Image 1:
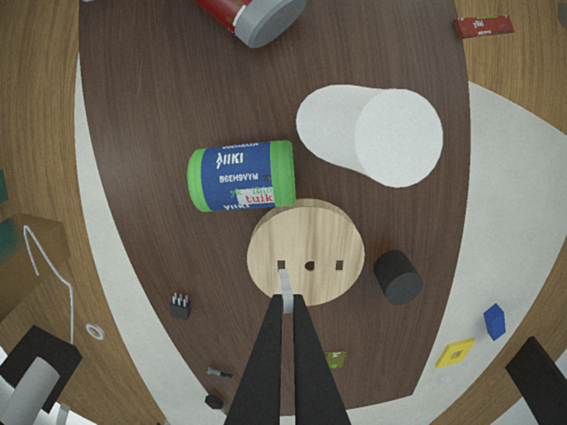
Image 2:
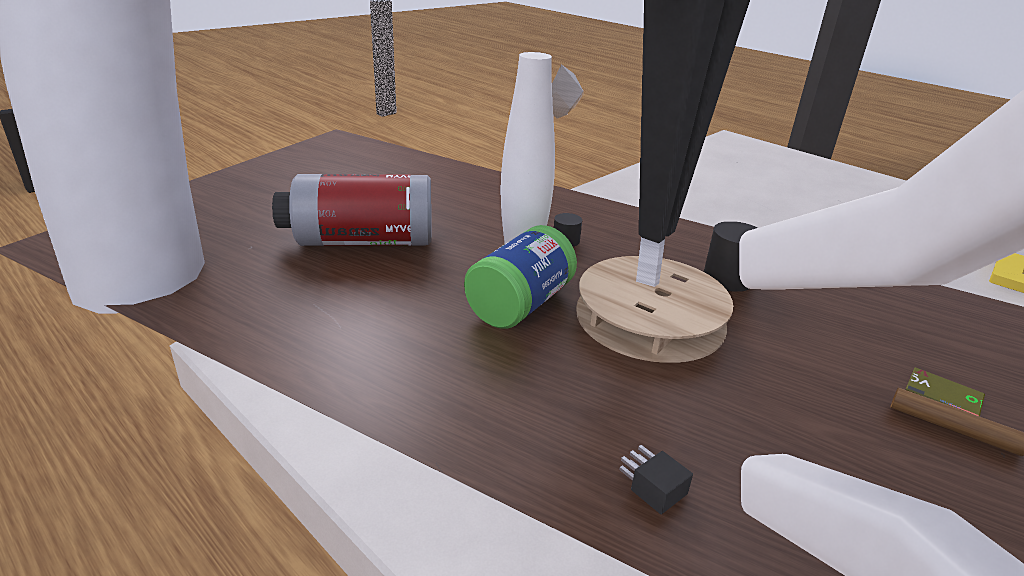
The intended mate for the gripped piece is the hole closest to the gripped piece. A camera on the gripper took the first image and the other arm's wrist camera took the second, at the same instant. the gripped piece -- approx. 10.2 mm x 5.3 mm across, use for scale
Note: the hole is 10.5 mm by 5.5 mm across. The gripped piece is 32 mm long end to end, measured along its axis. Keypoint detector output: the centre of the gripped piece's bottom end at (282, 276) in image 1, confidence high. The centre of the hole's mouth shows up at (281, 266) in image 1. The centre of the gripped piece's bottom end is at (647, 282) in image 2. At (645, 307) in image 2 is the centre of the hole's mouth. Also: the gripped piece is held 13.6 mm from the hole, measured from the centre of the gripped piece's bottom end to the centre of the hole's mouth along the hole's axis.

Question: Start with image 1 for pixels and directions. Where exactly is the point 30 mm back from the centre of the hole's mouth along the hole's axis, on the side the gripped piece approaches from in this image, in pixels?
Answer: (280, 294)

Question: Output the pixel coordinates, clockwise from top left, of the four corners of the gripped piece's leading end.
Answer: (278, 269), (286, 268), (287, 282), (278, 283)

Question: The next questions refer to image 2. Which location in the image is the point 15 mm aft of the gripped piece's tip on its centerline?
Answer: (651, 254)

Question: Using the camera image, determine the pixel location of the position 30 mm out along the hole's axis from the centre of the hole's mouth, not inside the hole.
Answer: (654, 256)

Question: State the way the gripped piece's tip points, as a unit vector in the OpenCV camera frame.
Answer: [-0.04, 0.92, 0.39]

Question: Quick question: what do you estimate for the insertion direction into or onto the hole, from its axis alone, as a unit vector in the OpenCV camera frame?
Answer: [-0.05, 0.85, 0.52]

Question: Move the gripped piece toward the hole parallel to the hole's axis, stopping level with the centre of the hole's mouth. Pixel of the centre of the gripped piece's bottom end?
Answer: (643, 305)

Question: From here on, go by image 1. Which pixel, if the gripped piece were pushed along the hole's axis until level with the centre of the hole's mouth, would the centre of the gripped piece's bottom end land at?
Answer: (283, 264)

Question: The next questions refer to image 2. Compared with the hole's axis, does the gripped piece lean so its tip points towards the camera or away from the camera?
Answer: towards

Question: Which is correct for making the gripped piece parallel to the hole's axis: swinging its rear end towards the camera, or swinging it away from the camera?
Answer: towards

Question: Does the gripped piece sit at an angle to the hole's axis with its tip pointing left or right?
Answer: right

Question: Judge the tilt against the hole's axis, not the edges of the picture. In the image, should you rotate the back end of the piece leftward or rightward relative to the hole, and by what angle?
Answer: Rightward, 3°
